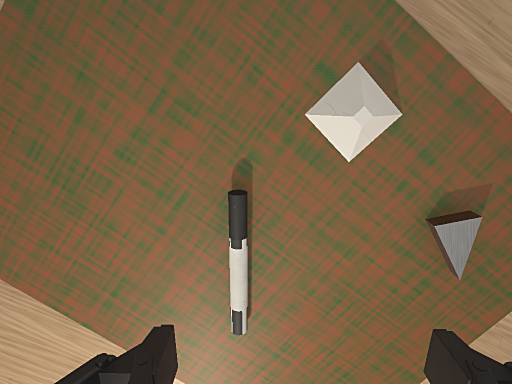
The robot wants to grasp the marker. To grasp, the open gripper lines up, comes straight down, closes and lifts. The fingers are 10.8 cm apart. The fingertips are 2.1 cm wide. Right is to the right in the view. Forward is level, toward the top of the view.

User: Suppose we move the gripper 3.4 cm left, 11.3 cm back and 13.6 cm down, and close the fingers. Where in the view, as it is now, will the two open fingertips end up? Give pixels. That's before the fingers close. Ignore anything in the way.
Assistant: (188, 326) and (298, 327)

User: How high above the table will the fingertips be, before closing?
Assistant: 0.6 cm

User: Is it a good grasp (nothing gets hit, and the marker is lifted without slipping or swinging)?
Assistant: Yes

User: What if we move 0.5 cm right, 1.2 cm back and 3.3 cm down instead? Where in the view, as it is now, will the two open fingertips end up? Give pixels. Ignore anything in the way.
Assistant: (202, 316) and (401, 319)
